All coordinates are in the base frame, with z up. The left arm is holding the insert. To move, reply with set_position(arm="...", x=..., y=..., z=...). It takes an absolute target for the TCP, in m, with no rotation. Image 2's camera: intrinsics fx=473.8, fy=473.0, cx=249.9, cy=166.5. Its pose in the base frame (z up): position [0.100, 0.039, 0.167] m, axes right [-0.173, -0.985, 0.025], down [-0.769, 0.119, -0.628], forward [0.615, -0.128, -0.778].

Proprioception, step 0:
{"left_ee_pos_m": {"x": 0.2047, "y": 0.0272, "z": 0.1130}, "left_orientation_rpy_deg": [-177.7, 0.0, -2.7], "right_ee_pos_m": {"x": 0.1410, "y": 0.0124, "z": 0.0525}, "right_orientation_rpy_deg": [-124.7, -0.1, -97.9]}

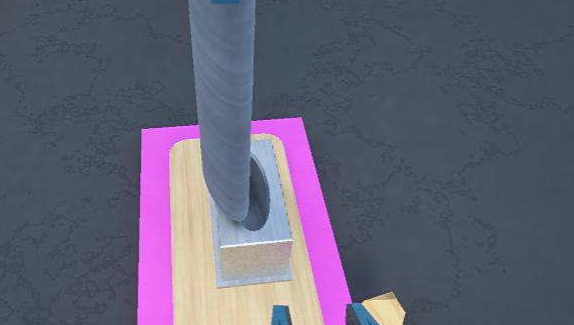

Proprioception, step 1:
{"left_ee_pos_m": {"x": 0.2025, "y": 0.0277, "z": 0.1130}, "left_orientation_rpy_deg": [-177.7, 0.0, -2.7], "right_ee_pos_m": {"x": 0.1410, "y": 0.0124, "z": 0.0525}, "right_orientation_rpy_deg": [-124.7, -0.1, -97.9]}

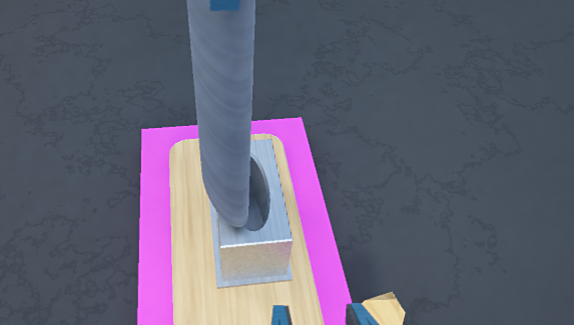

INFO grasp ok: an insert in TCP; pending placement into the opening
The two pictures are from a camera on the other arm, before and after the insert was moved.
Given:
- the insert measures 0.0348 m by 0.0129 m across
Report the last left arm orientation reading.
[-177.7, 0.0, -2.7]
